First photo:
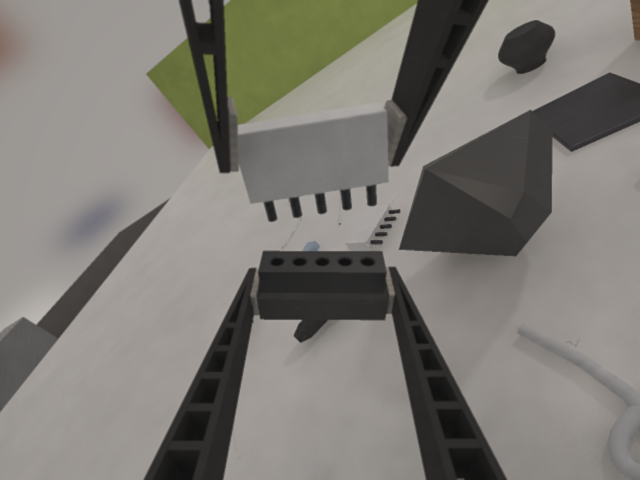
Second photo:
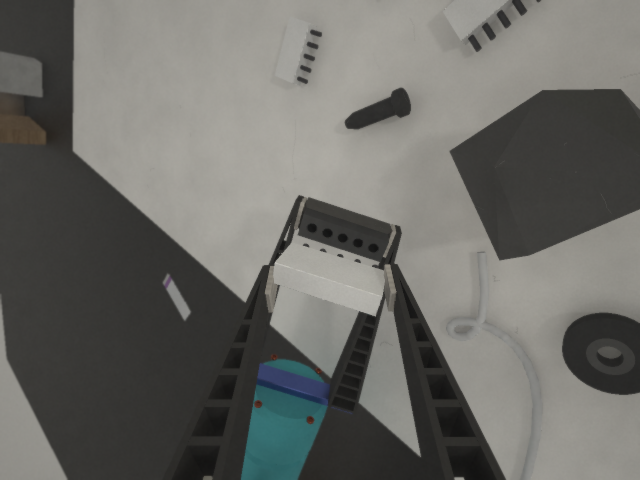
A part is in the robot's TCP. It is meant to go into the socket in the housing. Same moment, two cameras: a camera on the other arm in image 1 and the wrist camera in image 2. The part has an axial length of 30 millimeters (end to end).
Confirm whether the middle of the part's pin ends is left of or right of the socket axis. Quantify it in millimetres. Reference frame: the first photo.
0 mm

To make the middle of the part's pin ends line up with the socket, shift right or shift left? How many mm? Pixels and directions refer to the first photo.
0 mm

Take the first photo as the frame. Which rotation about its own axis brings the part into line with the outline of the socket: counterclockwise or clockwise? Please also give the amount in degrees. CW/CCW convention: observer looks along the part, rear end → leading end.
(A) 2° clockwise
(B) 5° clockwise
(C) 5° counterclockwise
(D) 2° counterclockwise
B

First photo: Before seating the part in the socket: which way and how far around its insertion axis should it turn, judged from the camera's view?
clockwise 5°

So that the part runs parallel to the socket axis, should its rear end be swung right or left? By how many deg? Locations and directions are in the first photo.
Right, 7°

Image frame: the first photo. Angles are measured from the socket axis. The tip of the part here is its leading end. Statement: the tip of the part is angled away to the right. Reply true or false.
true

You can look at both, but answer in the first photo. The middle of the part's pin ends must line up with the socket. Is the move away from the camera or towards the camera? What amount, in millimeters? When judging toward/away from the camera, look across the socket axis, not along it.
0 mm

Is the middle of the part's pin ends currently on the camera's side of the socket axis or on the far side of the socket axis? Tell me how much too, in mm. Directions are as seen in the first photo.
0 mm

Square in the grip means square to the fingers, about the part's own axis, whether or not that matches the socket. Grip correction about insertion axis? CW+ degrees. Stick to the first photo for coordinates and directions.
-14°
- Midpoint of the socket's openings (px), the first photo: (322, 261)
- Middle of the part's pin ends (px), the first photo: (322, 211)
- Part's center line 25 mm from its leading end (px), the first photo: (310, 134)
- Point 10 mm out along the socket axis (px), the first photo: (322, 238)
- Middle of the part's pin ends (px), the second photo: (340, 257)
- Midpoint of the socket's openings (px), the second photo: (342, 238)
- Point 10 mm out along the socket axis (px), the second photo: (341, 247)
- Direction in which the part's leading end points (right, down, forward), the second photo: [0.24, -0.37, 0.90]
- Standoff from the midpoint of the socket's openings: 20 mm
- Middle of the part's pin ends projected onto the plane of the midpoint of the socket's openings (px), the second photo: (343, 238)
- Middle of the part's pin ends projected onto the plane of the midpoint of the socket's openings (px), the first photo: (322, 261)
